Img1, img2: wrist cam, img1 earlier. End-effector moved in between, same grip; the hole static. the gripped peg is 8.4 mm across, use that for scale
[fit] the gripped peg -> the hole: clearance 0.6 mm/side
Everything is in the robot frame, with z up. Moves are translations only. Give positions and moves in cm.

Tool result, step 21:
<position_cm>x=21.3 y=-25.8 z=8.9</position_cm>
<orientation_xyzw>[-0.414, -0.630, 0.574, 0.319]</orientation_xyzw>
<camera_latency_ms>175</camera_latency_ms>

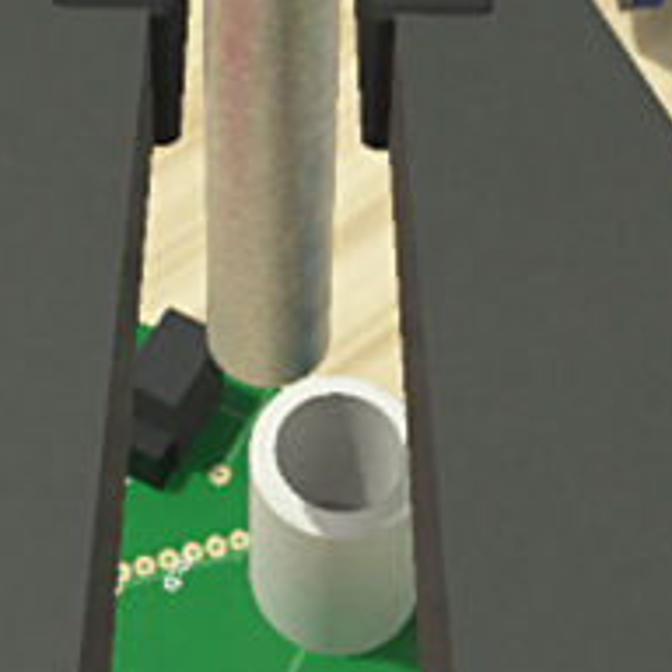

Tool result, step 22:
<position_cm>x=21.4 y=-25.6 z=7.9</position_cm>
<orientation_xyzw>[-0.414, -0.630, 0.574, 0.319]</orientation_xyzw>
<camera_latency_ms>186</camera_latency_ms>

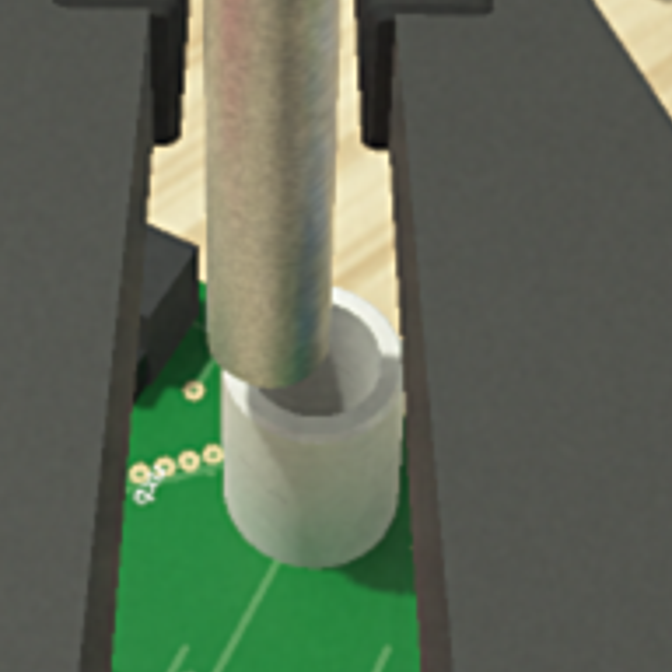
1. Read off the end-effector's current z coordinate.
7.9
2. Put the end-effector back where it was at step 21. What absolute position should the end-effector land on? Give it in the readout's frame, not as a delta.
x=21.3 y=-25.8 z=8.9
